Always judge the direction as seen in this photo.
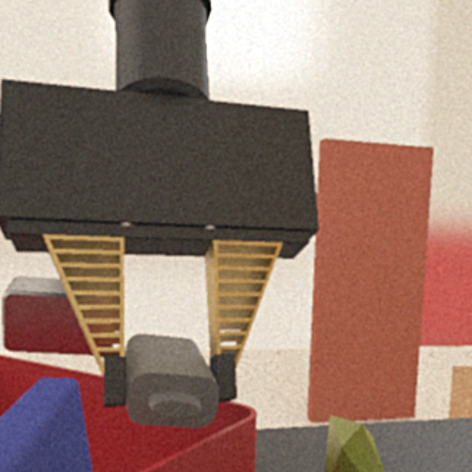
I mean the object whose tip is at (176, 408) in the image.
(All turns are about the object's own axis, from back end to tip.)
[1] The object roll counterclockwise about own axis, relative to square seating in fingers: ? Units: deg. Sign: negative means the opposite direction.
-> -7
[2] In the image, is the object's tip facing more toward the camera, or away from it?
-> toward
